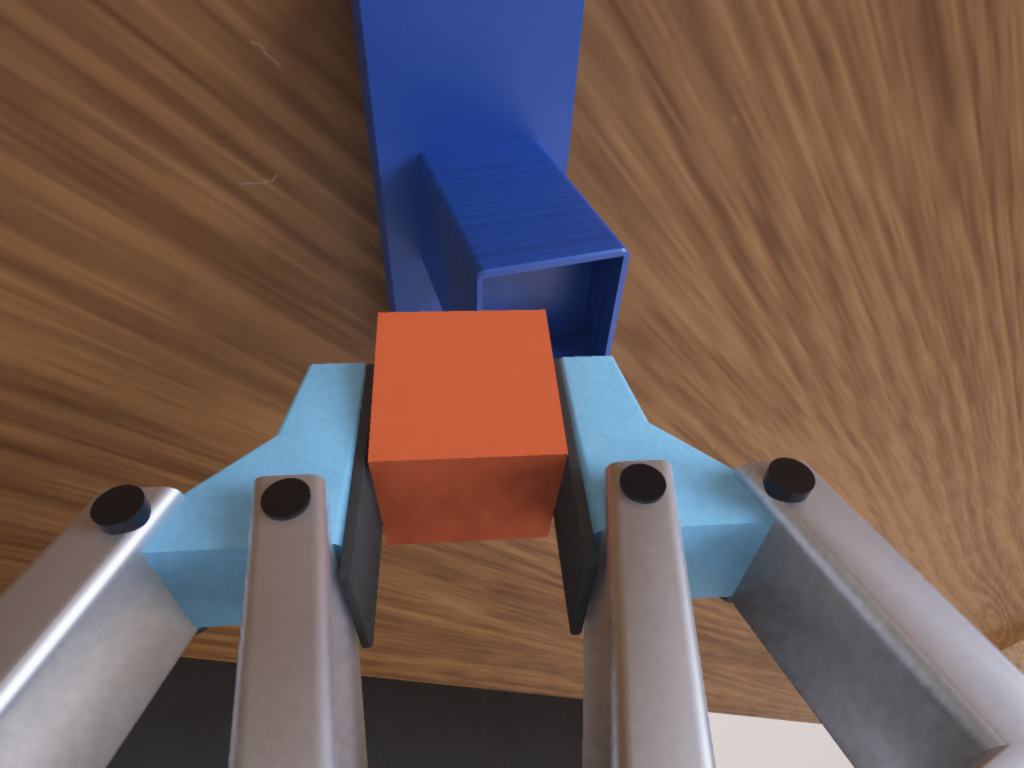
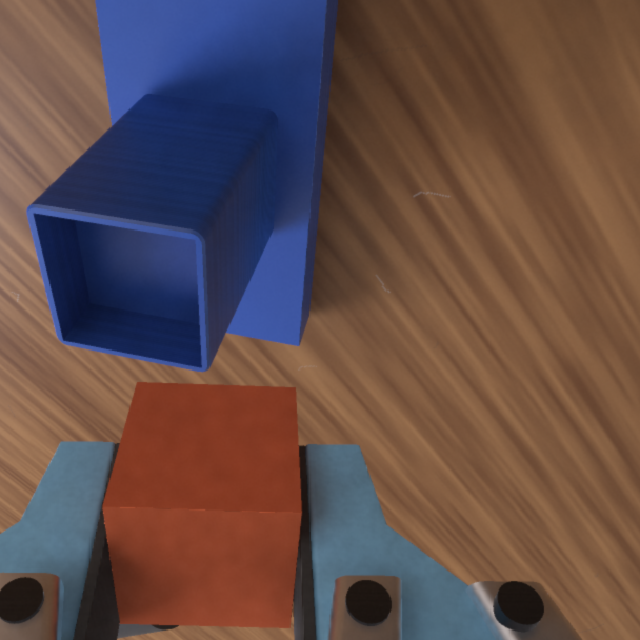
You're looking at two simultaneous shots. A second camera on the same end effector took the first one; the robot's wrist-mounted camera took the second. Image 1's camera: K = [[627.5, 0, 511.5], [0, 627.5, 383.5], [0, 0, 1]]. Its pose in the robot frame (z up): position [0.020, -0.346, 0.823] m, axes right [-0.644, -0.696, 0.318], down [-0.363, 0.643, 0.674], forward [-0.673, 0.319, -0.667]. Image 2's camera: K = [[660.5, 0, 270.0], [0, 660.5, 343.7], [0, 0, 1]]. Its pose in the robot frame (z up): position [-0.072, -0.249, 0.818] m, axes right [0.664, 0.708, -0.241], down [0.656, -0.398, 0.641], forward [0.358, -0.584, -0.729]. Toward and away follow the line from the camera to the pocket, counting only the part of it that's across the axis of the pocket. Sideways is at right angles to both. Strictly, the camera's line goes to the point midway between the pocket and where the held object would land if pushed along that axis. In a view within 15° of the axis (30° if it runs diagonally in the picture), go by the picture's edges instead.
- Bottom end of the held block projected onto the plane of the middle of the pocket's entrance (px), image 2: [247, 367]
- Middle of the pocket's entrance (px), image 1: [549, 325]
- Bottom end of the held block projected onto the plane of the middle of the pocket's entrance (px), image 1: [435, 297]
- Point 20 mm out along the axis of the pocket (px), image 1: [595, 404]
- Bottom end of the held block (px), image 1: [463, 364]
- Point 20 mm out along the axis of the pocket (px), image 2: [61, 384]
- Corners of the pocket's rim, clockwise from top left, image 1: [482, 278], [624, 255], [603, 364], [482, 389]

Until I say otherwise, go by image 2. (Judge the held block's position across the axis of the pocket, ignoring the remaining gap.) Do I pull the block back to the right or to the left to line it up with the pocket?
left

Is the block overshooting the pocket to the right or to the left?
right

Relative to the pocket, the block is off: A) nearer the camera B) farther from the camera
B

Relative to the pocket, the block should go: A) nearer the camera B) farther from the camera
A

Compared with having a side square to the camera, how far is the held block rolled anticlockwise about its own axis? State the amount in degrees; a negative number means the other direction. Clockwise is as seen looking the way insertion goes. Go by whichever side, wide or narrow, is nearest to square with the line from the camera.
4.4
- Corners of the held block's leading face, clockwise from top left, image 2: [136, 381], [295, 387], [286, 497], [146, 493]
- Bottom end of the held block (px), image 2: [216, 443]

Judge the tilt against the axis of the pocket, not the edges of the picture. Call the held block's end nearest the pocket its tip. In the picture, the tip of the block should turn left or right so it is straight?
right

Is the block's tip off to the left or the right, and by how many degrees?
The left, 9.3°

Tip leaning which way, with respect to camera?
Away from the camera.

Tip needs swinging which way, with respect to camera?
Toward the camera.
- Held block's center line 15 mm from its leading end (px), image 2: [208, 526]
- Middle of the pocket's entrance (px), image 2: [122, 295]

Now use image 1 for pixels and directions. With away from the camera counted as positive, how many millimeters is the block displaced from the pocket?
-17 mm
